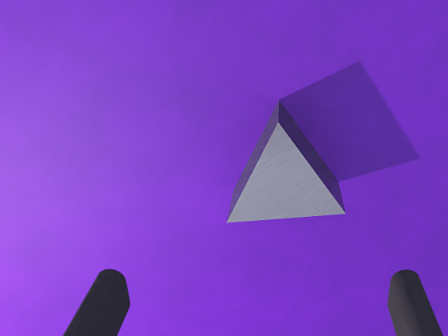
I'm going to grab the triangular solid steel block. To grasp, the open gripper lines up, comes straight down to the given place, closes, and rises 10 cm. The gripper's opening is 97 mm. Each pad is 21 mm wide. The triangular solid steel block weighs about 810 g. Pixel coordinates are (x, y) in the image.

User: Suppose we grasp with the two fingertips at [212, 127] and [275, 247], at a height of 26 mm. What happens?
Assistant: It slips out of the fingers as they lift.
